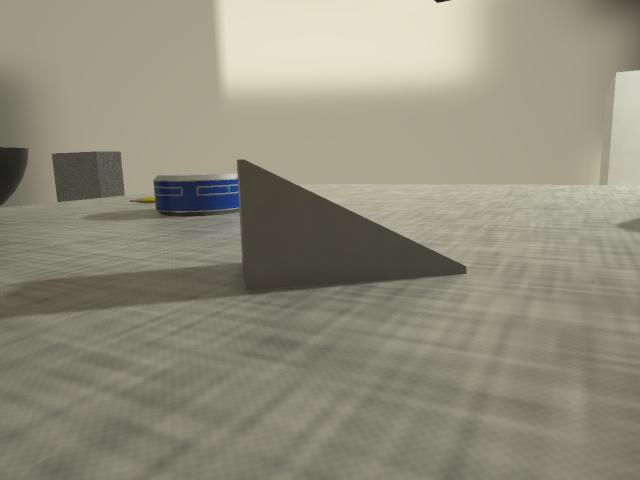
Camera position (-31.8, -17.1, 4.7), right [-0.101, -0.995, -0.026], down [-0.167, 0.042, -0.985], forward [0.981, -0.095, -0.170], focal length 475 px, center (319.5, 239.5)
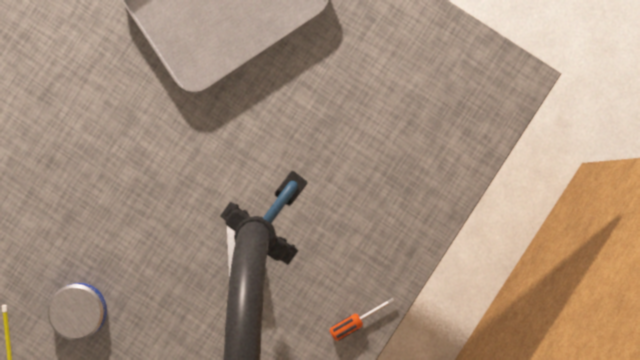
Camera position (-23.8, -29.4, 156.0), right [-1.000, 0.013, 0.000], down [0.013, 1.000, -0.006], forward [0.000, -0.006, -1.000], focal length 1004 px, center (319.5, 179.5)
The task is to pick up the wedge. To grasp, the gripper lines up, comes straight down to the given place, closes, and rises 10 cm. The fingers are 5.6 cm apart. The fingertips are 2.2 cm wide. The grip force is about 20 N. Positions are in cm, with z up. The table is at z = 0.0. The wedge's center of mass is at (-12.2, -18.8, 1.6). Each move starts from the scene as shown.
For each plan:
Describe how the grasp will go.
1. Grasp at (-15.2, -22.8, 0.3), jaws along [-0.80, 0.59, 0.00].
A finger hits the wedge on the way in.
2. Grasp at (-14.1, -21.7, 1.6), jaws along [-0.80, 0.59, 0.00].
It slips out of the fingers as they lift.
